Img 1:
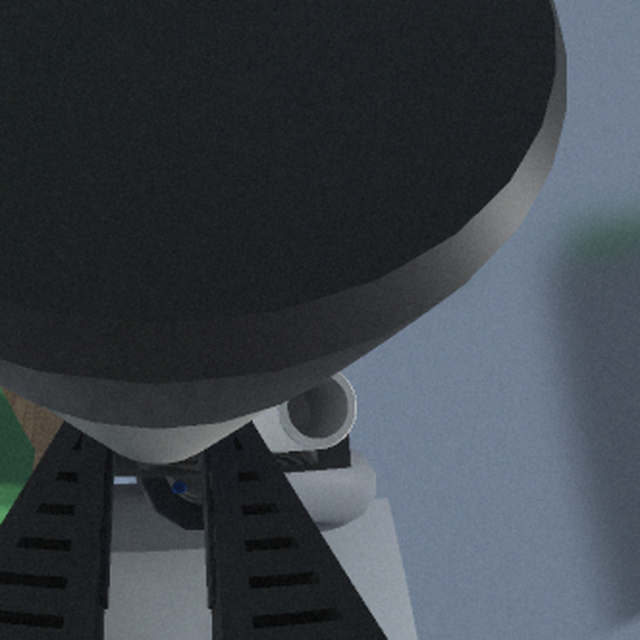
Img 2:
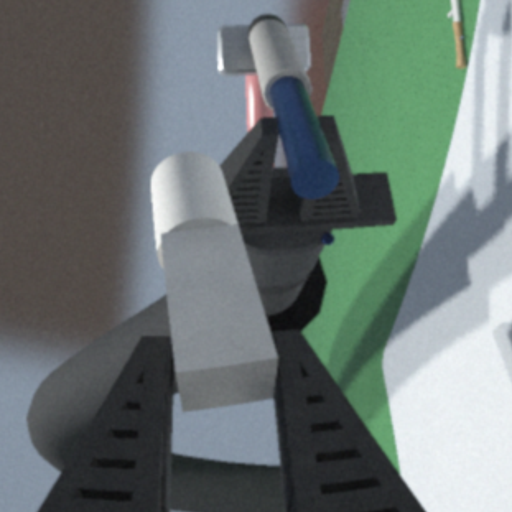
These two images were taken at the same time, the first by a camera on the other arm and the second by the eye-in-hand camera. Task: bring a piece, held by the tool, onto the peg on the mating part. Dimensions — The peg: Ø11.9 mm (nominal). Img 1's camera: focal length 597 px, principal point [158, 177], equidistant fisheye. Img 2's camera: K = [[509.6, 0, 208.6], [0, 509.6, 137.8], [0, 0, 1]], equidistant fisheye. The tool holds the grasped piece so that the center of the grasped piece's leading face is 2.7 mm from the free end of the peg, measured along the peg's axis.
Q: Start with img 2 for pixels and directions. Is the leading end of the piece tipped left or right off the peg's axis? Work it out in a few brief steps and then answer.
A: Leading end at [187, 182]
50 mm back along its center line: [221, 356]
If it were straight, that would be at [181, 365]
The difference has a component of 41.5 px right
At about 6.2 px/mm, that's 41.5 / 6.2 = 6.7 mm
Its tail end leans asin(6.7 / 50) = 8° that way, so its leading end points left
Final answer: Left

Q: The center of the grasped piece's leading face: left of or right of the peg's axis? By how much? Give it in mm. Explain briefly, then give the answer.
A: Leading end at [187, 182], peg at [315, 179]
Gap along the axis ≈ 2.7 mm
Pushed straight on, it lands at [187, 175]
Its miss has a component of 126.5 px left
Scale that way ≈ 4.16 px/mm
Offset = 126.5 / 4.16 = 30.4 mm
Final answer: Left, 30.4 mm

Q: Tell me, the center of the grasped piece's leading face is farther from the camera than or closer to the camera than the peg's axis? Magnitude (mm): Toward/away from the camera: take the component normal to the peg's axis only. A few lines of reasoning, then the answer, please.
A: Leading end at [187, 182], peg at [315, 179]
Gap along the axis ≈ 2.7 mm
Pushed straight on, it lands at [187, 175]
Its miss has a component of 22.6 px closer to the camera
Scale that way ≈ 3.34 px/mm
Offset = 22.6 / 3.34 = 6.8 mm
Final answer: Closer, 6.8 mm

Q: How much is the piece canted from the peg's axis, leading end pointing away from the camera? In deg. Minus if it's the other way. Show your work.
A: If it were straight, the piece would be seen about 37° from end-on
It's seen about 35° from end-on
Its tail end leans 37 - 35 = 2° closer to the camera, so its leading end points farther from the camera
Final answer: 2
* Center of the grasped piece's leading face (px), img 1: [318, 406]
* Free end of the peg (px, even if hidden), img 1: [158, 426]
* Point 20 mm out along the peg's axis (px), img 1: [158, 433]
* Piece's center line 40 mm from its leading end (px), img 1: [259, 420]
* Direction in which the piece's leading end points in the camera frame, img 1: [0.13, -0.45, -0.89]
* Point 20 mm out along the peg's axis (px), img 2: [331, 234]
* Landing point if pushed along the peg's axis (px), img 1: [322, 404]

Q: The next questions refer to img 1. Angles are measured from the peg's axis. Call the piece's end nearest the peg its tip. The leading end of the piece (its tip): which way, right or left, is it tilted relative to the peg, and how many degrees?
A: Right, 8°
